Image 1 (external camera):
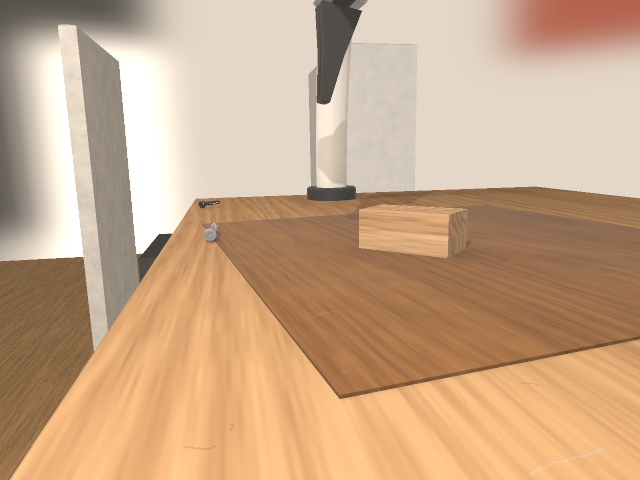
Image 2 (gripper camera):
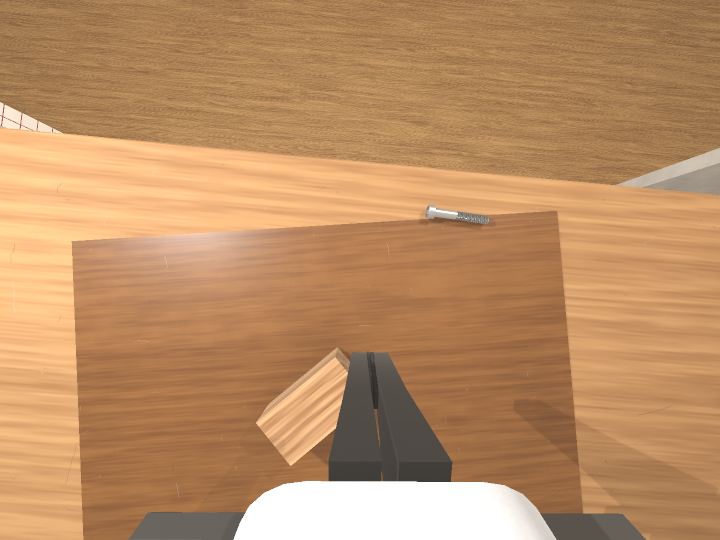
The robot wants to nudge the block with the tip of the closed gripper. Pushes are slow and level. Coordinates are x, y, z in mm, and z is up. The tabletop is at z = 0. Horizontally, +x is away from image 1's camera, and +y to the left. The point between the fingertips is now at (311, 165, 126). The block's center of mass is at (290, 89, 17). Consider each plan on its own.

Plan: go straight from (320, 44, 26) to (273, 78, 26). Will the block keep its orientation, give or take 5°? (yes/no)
no

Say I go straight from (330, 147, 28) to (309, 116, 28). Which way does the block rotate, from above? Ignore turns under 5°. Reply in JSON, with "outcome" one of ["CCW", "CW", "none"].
{"outcome": "none"}

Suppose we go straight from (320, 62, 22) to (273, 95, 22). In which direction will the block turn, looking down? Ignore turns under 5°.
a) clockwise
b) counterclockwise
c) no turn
a

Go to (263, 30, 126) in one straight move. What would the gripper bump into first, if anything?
Nothing

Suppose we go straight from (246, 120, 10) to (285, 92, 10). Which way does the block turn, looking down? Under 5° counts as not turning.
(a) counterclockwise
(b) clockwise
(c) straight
c

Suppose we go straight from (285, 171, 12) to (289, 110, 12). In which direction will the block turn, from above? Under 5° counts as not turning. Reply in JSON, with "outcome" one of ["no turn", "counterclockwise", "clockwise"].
{"outcome": "clockwise"}

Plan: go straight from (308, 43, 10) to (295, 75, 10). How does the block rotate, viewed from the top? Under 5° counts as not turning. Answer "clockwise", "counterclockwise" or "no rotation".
clockwise

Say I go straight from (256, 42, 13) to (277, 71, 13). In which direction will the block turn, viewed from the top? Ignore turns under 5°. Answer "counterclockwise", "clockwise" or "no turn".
no turn

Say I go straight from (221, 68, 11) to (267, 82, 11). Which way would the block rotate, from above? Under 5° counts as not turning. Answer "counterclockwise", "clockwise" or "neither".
counterclockwise
